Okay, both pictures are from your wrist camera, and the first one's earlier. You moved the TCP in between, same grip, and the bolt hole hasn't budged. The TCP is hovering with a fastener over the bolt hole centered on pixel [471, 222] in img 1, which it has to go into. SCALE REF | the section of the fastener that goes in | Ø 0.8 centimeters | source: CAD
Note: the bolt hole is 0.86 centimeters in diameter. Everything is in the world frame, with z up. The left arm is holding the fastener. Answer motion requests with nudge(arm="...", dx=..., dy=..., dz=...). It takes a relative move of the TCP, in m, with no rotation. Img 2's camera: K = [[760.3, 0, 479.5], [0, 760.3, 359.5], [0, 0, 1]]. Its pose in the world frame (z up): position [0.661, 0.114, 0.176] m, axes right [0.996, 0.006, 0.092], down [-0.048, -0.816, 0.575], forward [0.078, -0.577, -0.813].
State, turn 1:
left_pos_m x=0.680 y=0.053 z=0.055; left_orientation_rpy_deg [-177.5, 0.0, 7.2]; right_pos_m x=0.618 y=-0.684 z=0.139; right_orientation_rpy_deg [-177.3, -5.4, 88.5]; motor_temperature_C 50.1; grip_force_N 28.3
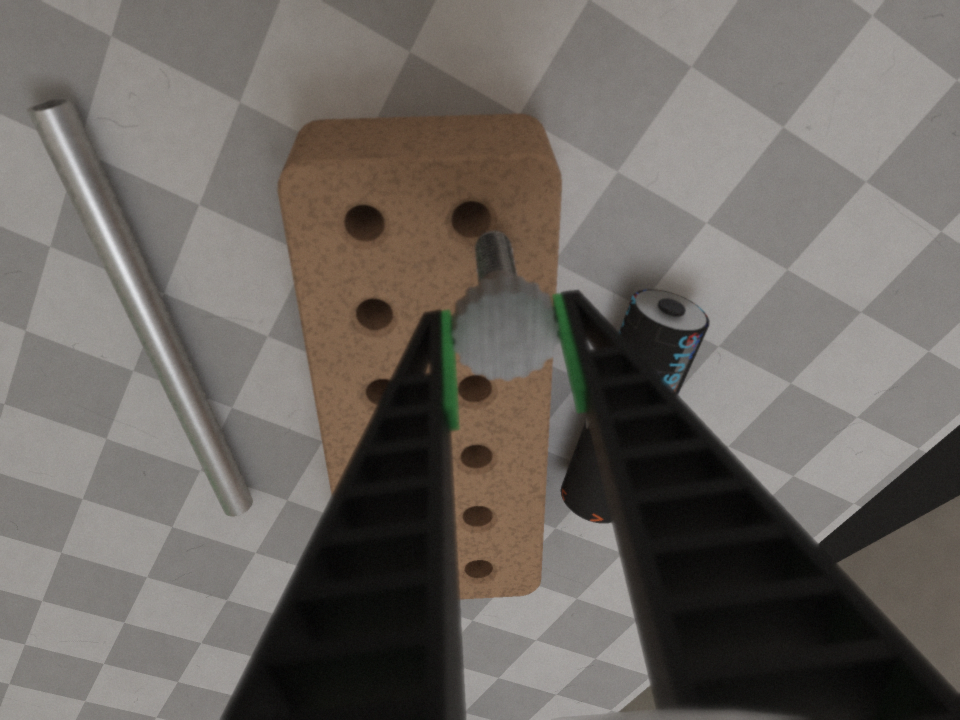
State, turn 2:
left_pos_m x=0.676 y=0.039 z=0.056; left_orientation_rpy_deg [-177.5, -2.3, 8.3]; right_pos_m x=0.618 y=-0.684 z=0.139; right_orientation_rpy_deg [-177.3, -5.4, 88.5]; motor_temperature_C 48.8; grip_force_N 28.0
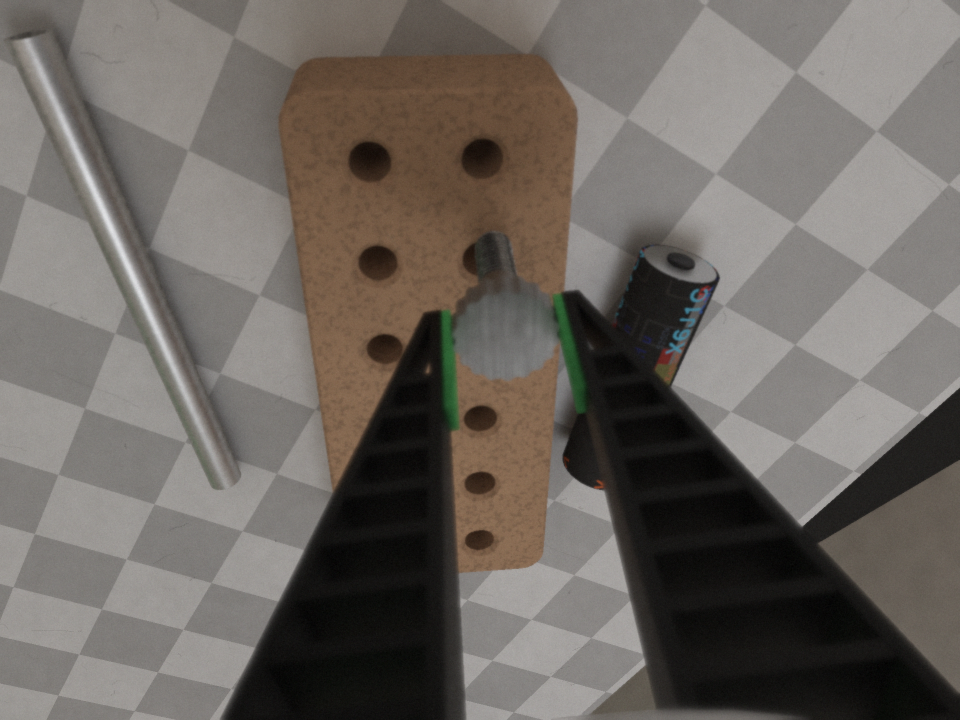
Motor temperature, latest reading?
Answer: 48.8 C
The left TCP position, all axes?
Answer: x=0.676 y=0.039 z=0.056
